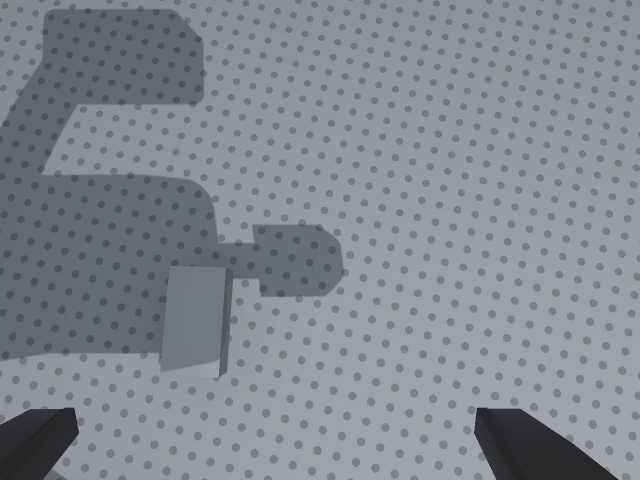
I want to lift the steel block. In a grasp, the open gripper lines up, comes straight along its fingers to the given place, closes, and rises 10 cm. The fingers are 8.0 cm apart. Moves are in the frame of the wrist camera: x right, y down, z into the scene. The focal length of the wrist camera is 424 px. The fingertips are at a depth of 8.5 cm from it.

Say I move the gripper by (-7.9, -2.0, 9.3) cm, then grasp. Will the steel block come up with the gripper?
No

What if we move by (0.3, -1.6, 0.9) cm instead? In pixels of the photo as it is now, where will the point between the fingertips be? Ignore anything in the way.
(292, 329)

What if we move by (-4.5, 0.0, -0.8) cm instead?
(26, 438)

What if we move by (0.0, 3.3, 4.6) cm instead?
(291, 464)

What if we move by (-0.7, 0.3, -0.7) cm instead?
(234, 454)

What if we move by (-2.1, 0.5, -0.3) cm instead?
(166, 450)

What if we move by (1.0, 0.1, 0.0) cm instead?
(324, 426)
